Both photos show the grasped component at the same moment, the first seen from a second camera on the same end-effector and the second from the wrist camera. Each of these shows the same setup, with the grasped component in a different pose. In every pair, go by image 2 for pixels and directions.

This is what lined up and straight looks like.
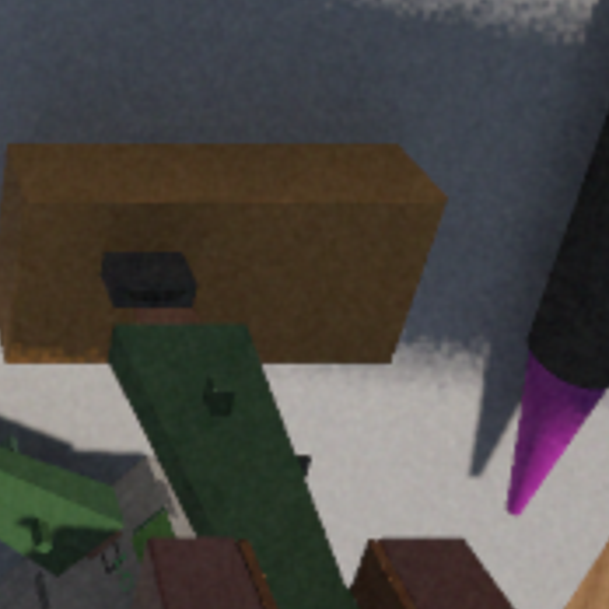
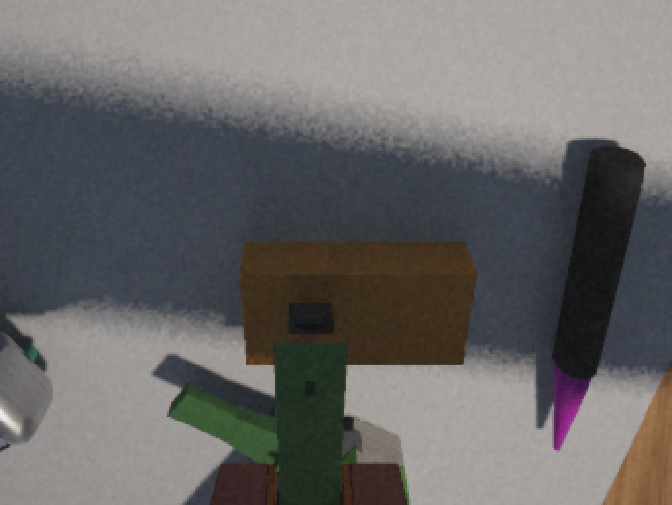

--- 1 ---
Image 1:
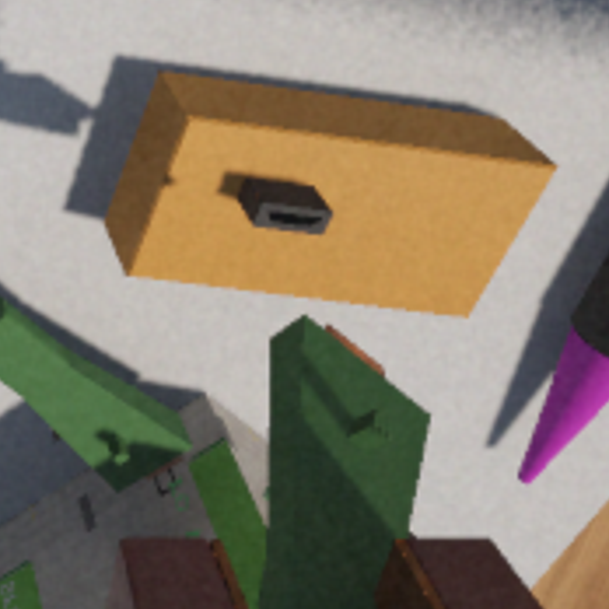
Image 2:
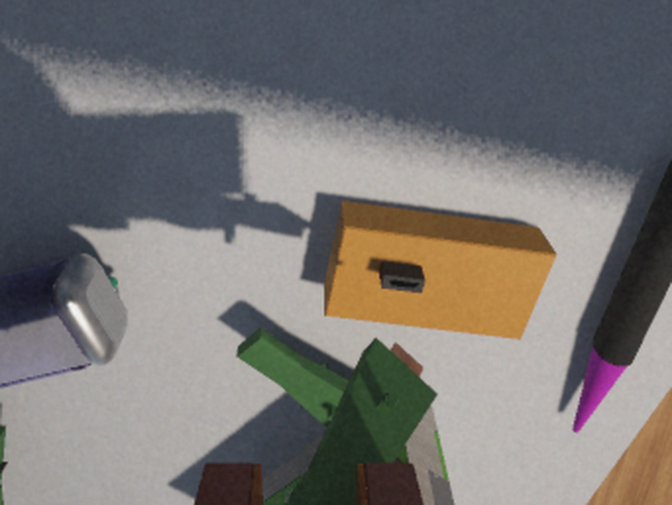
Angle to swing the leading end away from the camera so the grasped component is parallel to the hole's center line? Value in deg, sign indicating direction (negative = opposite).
-8.4
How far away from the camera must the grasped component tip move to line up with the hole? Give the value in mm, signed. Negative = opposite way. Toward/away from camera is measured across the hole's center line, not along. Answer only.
-2.2
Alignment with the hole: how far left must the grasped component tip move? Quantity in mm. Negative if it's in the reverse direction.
-2.8

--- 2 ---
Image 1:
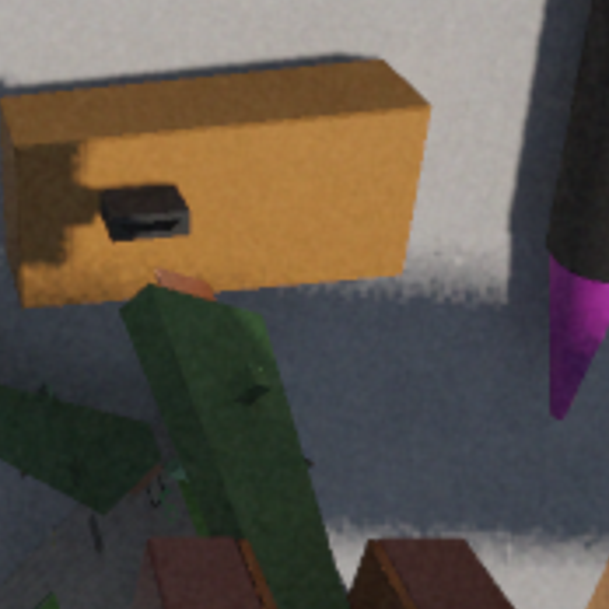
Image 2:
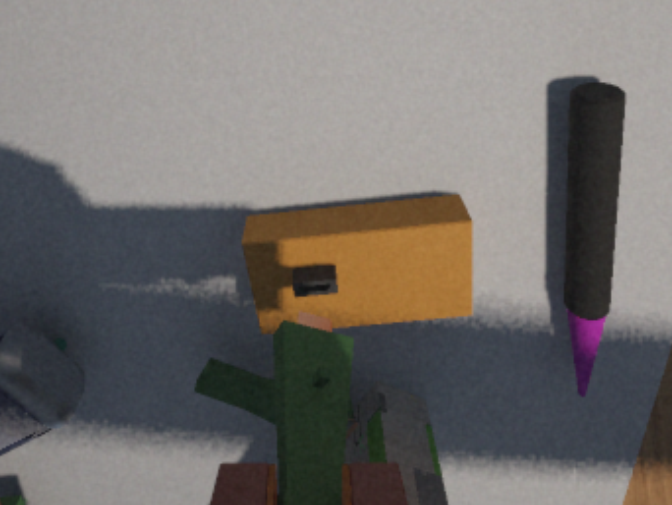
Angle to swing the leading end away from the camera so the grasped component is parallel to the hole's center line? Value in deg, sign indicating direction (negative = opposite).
11.3
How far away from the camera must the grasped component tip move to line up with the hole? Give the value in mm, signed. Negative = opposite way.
1.5
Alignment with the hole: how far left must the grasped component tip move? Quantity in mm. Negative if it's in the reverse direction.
-0.3

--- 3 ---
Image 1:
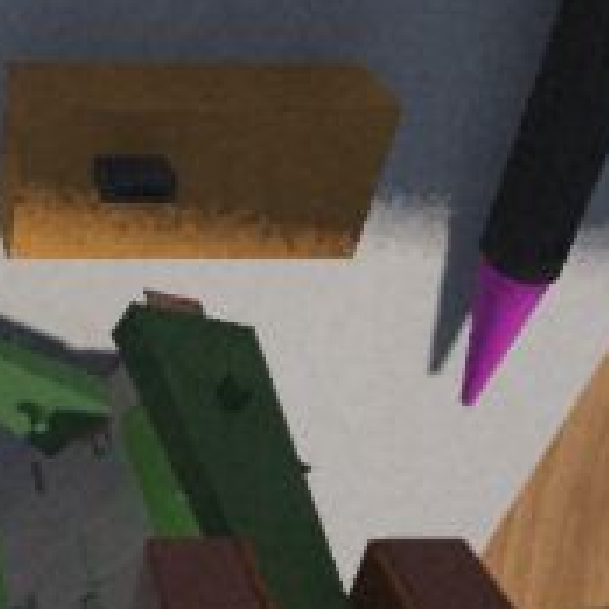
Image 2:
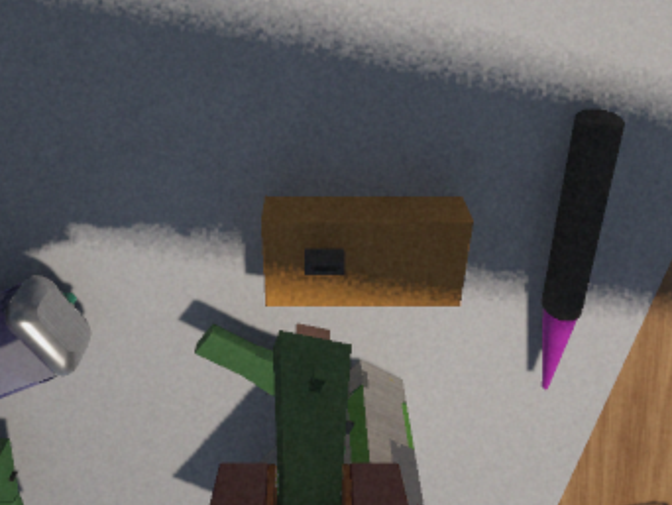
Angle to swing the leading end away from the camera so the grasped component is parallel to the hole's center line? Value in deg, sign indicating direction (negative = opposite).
3.0
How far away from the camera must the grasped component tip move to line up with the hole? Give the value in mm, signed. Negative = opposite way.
0.9
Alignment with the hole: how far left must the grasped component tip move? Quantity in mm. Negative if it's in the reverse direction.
-3.6

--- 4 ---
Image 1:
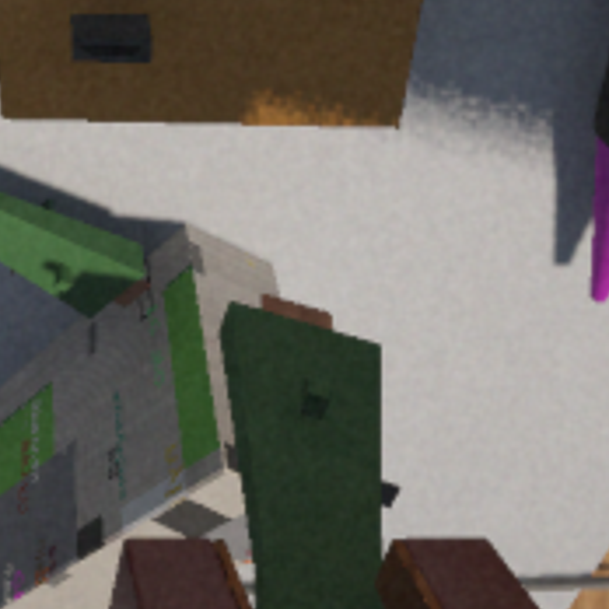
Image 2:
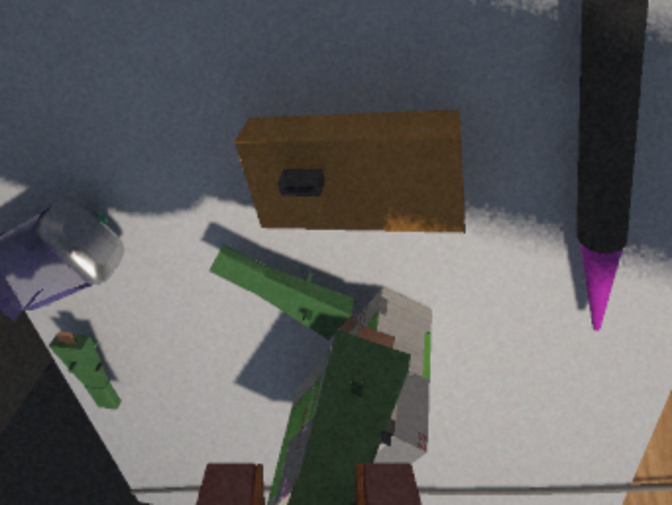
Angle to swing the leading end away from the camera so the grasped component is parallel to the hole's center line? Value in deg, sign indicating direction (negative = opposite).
-0.7
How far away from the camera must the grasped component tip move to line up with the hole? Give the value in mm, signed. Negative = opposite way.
-16.1
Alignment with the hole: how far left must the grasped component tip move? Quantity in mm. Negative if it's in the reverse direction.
29.9
